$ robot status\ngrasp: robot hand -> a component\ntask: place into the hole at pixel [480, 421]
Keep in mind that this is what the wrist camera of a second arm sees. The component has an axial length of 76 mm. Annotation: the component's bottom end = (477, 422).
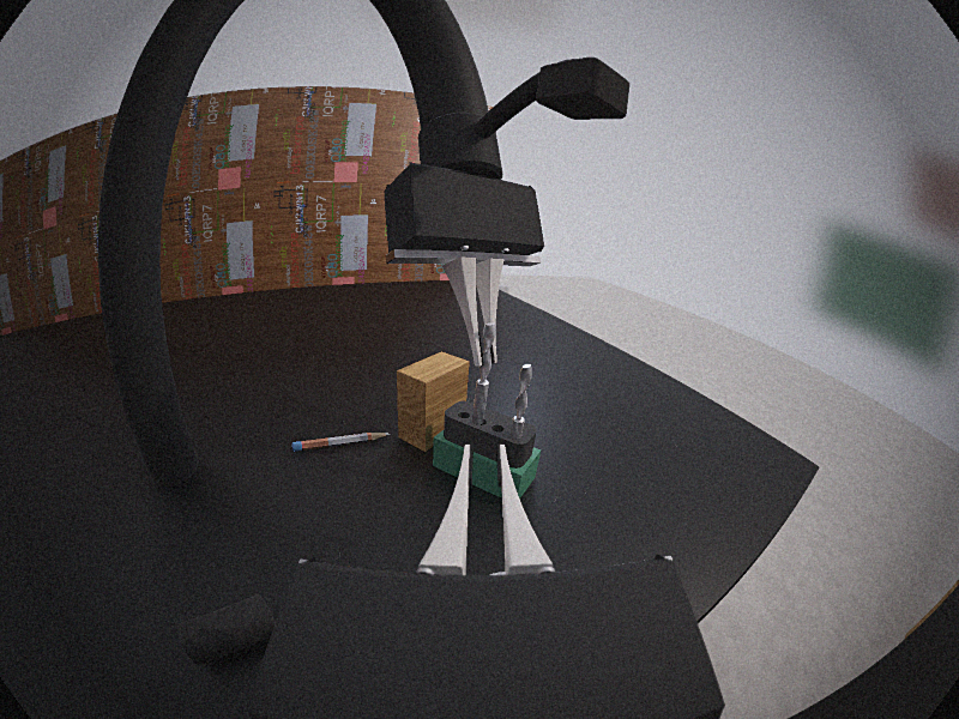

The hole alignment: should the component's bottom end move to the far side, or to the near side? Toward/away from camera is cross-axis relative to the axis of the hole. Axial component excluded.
far side

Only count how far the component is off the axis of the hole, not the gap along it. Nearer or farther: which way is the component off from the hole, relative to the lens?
Nearer

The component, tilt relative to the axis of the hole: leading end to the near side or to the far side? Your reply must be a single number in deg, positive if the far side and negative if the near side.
-1.6

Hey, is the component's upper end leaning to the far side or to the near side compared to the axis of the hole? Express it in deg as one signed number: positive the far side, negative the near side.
1.6

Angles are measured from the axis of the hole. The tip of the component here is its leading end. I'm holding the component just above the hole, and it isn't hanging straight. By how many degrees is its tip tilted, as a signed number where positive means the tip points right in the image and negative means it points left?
-1.7°

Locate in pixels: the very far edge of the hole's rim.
(480, 418)

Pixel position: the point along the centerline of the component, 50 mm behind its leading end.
(485, 360)

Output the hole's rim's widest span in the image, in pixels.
12 px

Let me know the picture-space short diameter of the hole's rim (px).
7 px

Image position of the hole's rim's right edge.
(486, 422)

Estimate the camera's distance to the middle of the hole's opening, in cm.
28.0 cm

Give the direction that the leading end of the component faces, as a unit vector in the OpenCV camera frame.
[-0.11, 0.92, 0.36]

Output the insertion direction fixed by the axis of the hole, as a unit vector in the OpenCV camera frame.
[-0.08, 0.92, 0.39]

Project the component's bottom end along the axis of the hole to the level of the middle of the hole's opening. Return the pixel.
(476, 429)

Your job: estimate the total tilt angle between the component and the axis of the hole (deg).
2.3 degrees
